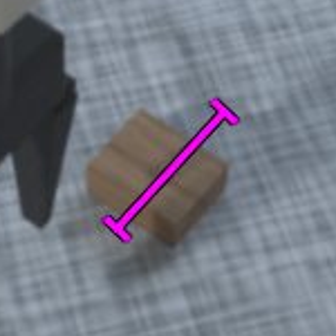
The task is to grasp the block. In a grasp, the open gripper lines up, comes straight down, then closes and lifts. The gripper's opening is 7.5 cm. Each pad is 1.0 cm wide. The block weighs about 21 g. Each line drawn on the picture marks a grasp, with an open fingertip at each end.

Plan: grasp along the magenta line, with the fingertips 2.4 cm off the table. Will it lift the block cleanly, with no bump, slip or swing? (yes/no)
no
